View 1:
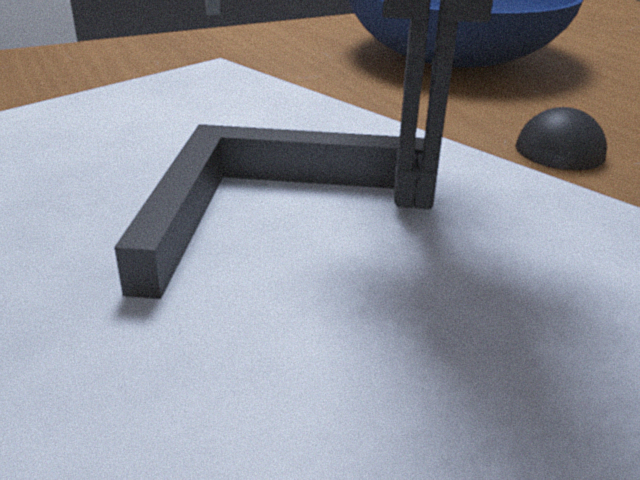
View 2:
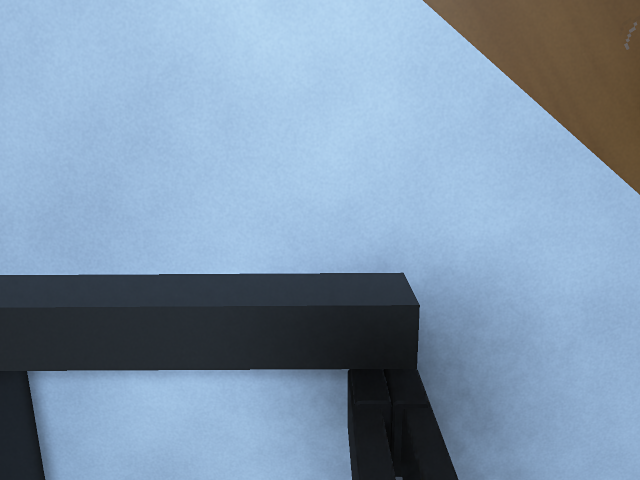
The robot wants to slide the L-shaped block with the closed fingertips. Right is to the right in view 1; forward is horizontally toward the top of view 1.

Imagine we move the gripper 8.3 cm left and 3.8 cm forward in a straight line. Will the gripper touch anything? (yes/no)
yes
